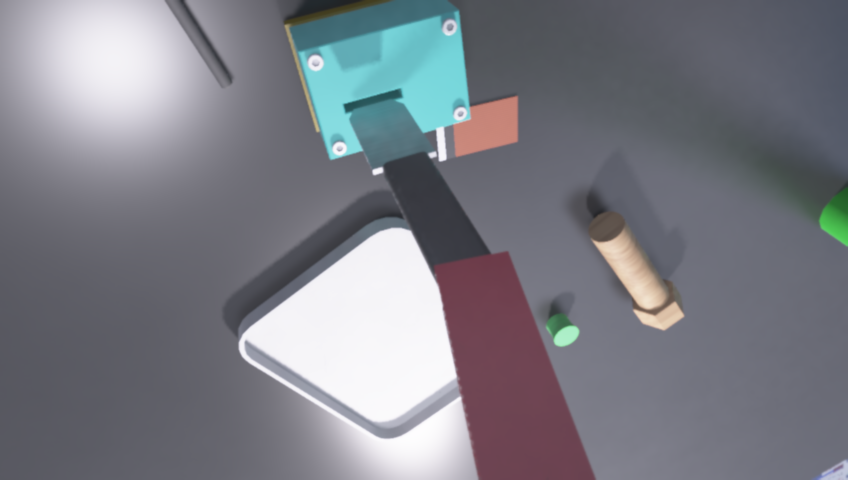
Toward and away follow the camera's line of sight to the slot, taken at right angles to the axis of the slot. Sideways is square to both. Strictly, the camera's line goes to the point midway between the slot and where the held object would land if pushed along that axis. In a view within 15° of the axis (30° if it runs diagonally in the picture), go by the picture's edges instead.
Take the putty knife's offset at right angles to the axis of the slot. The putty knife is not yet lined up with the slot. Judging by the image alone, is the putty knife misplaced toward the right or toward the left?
Toward the left

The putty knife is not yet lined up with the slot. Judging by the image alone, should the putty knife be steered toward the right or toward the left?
Toward the right

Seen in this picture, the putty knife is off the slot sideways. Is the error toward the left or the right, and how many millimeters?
Toward the left, 1.4 mm

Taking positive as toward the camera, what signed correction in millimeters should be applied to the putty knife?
-1.9 mm
